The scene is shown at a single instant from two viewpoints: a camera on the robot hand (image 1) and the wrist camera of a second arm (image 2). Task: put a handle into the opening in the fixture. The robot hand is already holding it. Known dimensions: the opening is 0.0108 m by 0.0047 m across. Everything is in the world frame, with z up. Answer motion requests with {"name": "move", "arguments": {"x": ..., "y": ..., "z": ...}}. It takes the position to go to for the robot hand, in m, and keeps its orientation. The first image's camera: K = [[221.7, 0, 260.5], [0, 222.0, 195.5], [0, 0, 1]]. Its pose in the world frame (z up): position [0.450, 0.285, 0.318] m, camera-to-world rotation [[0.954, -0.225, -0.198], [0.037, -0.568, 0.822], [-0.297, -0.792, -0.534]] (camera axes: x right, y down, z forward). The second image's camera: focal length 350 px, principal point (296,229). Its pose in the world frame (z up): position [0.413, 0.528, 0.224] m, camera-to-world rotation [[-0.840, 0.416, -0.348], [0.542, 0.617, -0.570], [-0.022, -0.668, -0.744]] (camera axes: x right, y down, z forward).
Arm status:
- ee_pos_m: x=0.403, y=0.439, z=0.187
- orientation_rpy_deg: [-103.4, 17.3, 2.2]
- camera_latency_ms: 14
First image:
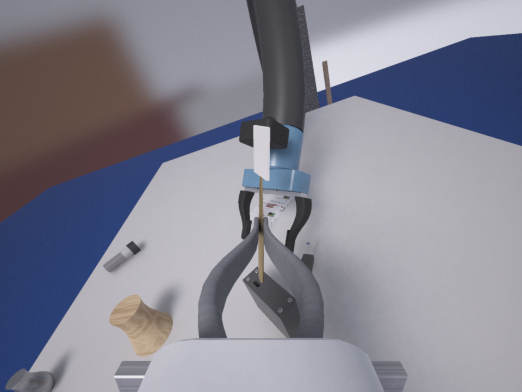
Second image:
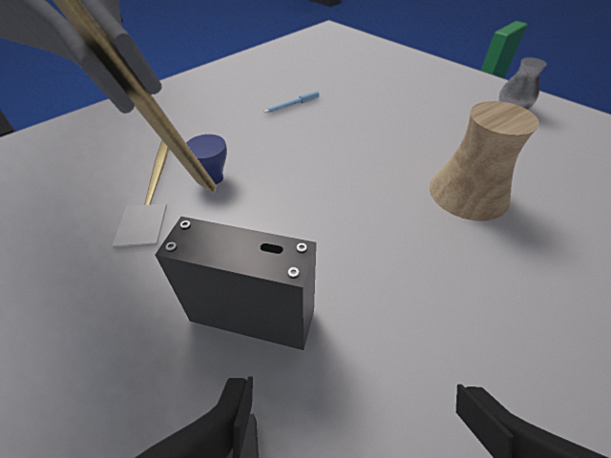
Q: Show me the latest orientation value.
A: [-103.4, 17.3, 2.2]
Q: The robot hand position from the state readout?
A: x=0.403, y=0.439, z=0.187
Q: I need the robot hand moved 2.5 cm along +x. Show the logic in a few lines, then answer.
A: Now at x=0.403, y=0.439, z=0.187
Move by x=0.025, y=0.000, z=0.000
x: 0.403 + 0.025 = 0.428
y: 0.439 + 0.000 = 0.439
z: 0.187 + 0.000 = 0.187
=> {"name": "move", "arguments": {"x": 0.428, "y": 0.439, "z": 0.187}}
